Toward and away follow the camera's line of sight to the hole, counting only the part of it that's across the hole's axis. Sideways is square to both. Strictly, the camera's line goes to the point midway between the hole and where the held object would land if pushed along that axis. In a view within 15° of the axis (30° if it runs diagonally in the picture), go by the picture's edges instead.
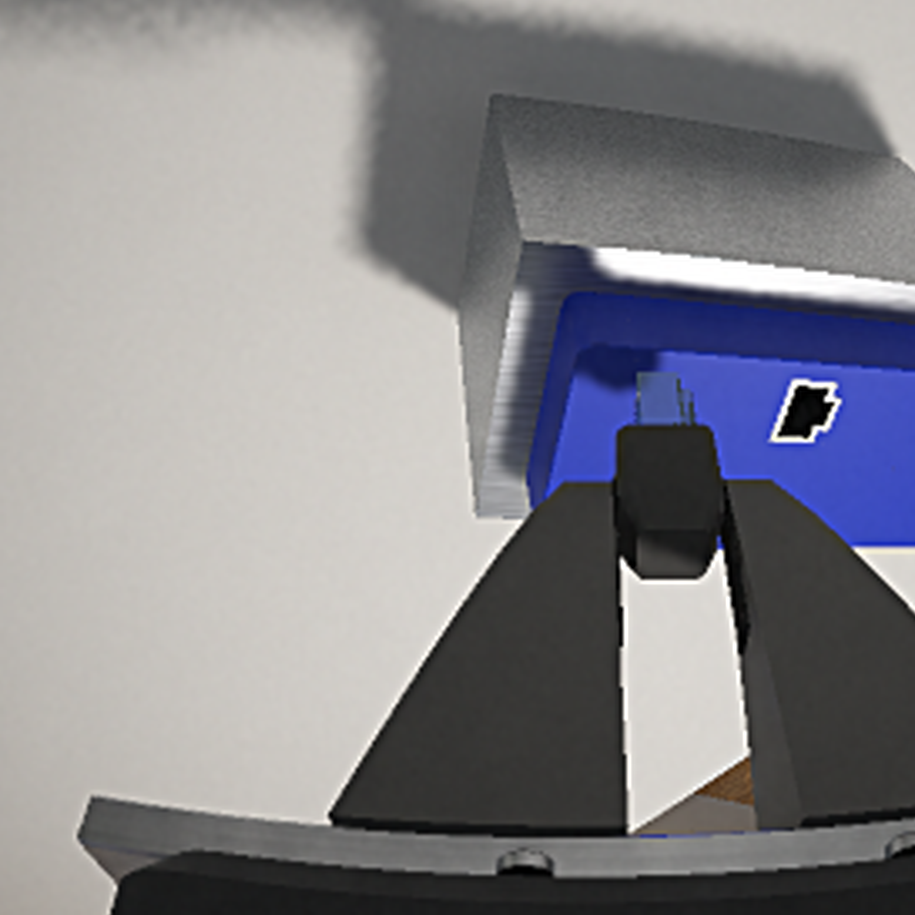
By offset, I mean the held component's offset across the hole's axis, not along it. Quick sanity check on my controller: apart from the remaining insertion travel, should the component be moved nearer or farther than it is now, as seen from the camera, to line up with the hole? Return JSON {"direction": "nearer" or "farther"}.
{"direction": "farther"}
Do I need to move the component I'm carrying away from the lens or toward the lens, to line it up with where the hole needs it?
I need to move it away from the lens.
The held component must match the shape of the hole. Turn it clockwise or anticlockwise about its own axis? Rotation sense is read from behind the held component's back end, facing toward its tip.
Clockwise
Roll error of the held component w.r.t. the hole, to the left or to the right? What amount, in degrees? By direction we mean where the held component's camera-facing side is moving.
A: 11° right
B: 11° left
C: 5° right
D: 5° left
B
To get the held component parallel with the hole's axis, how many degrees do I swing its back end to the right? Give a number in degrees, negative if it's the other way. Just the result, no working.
7
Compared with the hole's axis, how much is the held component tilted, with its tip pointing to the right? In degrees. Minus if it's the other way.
7
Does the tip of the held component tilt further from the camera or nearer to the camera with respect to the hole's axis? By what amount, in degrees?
5° further
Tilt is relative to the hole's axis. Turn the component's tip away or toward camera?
toward
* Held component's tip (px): (656, 400)
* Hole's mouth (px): (803, 412)
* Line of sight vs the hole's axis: 45°
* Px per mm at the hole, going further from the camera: 3.9
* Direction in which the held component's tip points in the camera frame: [0.00, -0.58, 0.82]
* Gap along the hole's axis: 7.4 mm
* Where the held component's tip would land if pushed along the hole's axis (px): (646, 374)
